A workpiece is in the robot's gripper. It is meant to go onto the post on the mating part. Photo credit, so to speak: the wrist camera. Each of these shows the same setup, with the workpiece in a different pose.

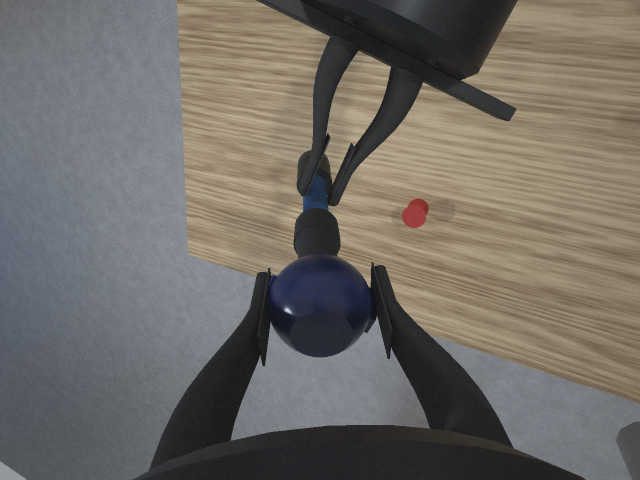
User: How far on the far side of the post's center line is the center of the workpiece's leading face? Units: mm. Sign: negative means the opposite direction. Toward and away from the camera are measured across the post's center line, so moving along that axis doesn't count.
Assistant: 0

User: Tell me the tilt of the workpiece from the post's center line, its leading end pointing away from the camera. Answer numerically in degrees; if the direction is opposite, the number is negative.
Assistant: 0
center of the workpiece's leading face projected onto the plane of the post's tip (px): (315, 213)
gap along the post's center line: 13 mm

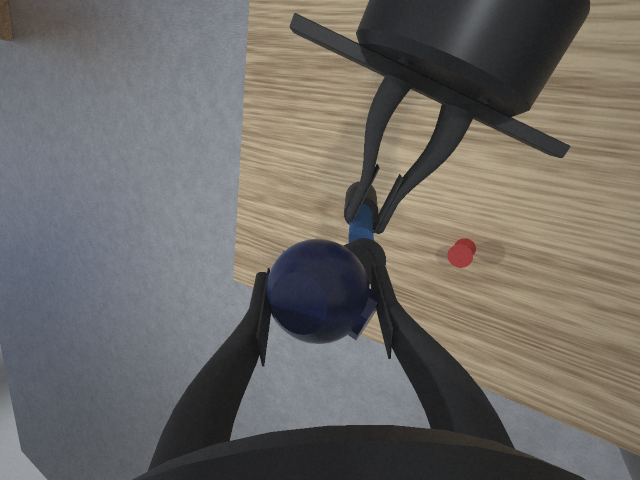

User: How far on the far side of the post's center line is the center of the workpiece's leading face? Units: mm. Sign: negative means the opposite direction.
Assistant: 2

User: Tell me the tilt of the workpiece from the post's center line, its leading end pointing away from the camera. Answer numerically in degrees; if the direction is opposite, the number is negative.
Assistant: 16
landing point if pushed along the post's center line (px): (364, 242)
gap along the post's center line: 17 mm

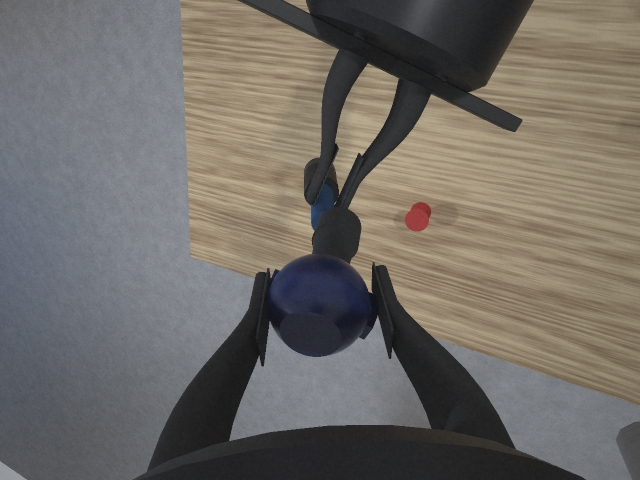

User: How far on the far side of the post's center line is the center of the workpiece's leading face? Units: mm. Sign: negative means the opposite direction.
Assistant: -4
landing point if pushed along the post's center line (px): (337, 212)
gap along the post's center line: 13 mm

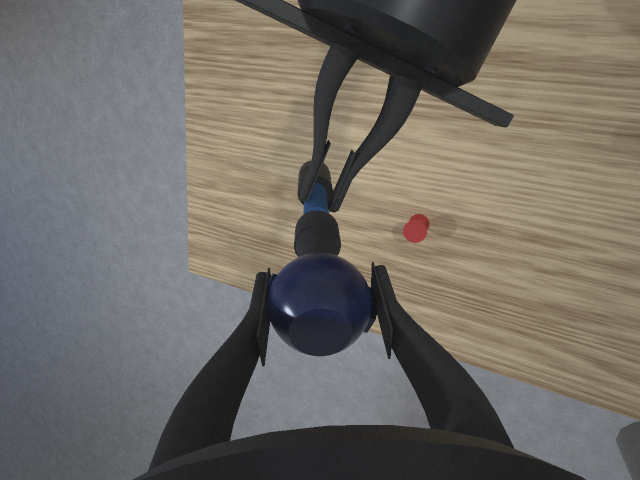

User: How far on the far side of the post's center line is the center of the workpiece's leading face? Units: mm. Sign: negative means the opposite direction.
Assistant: 0

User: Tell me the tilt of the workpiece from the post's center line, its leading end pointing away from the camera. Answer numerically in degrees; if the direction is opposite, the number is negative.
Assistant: -2
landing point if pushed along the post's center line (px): (316, 219)
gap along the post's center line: 12 mm

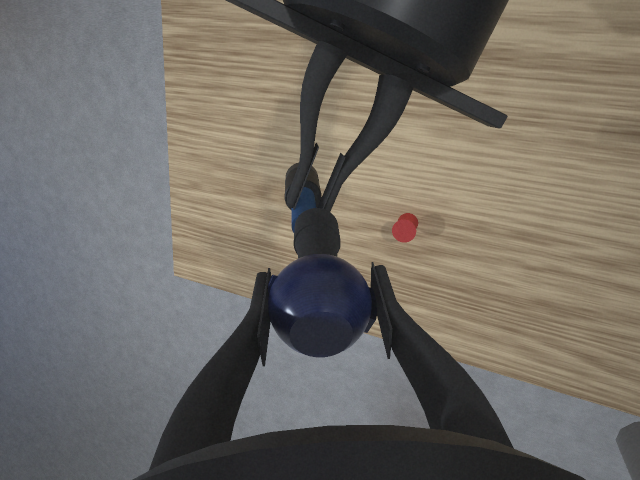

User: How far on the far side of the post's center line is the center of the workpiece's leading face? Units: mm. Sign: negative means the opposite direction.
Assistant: -1

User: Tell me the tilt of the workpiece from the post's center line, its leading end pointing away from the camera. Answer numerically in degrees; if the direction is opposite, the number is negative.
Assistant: -3
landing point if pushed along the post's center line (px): (316, 224)
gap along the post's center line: 3 mm
